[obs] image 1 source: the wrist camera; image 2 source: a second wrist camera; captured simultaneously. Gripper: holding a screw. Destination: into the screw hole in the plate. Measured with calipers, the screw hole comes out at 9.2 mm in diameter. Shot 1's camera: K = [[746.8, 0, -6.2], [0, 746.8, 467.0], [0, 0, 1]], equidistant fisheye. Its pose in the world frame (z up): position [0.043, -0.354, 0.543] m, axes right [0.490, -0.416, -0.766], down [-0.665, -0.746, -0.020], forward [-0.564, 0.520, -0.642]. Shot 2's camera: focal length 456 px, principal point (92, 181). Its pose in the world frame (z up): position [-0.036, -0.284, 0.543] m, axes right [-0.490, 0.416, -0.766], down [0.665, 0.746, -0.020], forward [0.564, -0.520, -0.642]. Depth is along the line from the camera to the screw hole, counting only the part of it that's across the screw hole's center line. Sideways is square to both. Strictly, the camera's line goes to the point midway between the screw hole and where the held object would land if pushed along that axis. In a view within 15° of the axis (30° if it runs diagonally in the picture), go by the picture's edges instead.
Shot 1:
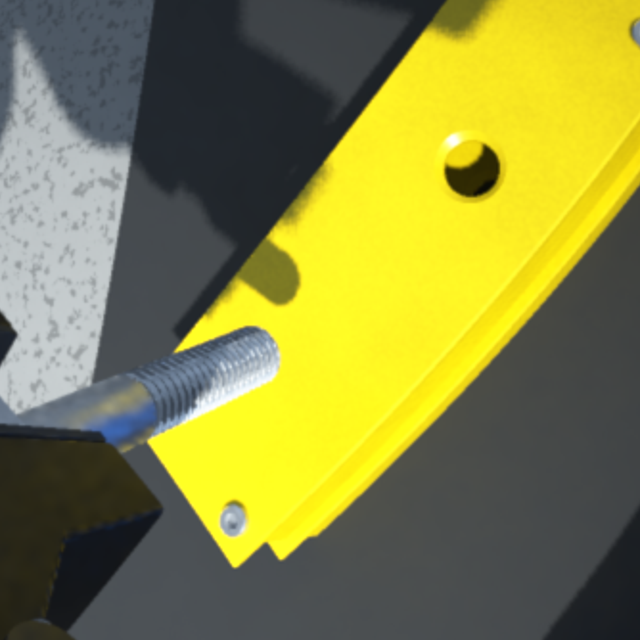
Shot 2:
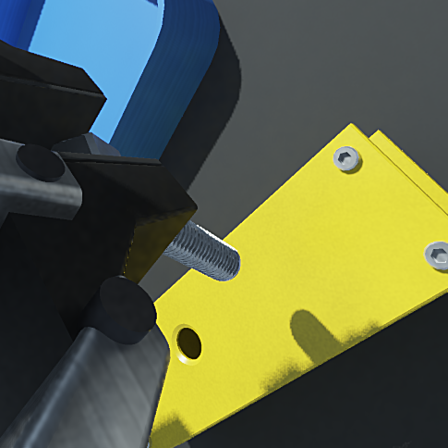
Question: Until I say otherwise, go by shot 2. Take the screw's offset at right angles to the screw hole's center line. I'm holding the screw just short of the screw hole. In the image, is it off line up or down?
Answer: up
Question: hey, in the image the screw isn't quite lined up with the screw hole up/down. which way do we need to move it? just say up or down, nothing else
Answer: down
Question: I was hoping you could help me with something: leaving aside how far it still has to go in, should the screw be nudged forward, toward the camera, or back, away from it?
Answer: back
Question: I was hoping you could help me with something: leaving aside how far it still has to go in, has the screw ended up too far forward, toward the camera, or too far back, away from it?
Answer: forward
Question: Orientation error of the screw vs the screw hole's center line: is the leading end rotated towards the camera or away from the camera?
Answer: Away
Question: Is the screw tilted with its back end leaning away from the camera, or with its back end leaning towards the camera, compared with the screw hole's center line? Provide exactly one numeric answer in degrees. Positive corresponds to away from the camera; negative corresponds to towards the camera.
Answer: -14
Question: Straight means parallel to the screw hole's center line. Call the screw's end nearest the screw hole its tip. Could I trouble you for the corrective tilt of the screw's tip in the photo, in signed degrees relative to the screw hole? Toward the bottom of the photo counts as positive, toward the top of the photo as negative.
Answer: -17°
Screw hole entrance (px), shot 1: (469, 166)
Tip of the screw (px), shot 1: (256, 353)
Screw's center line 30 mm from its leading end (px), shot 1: (99, 422)
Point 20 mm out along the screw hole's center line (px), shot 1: (428, 109)
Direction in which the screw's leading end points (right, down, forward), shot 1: [0.78, -0.34, 0.53]
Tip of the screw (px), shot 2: (224, 264)
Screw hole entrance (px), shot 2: (187, 344)
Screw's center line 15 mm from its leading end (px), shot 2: (189, 244)
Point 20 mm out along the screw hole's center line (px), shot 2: (138, 360)
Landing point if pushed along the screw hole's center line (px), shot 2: (275, 255)
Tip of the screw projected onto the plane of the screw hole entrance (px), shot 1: (325, 373)
